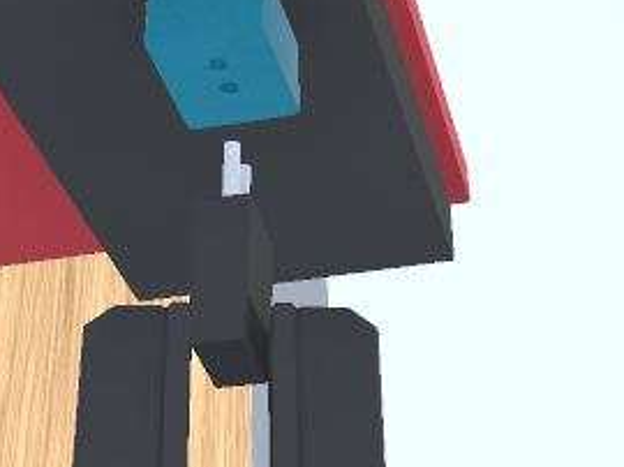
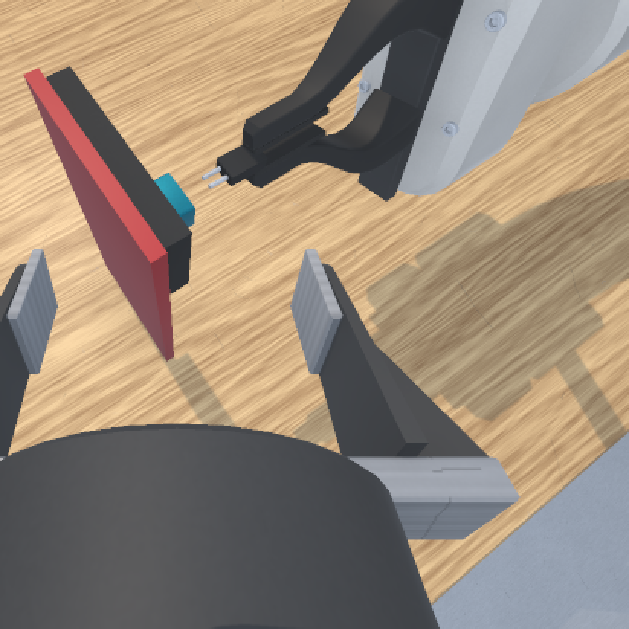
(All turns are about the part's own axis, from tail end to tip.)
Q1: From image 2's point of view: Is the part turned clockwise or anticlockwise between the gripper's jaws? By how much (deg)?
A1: Clockwise, 15°
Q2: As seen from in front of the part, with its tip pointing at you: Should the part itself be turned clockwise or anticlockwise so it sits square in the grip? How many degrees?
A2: Anticlockwise, 15°
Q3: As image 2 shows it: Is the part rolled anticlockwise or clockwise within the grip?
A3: Clockwise
